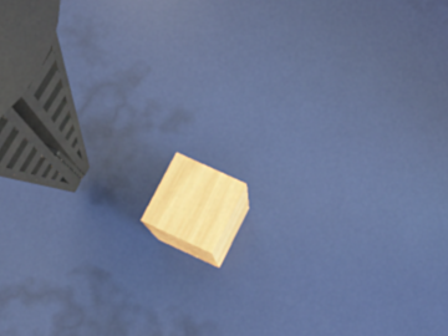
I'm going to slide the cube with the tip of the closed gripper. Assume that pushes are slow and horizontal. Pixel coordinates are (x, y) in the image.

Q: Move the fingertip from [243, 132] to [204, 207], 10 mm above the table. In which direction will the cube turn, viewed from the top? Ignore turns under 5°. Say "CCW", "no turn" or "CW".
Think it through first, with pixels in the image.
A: In the image, it goes mostly down.
The center of mass is at [199, 213].
The push's line passes through the center of mass.
Pushing down, through the center of mass, slides it with almost no turn.
Answer: no turn
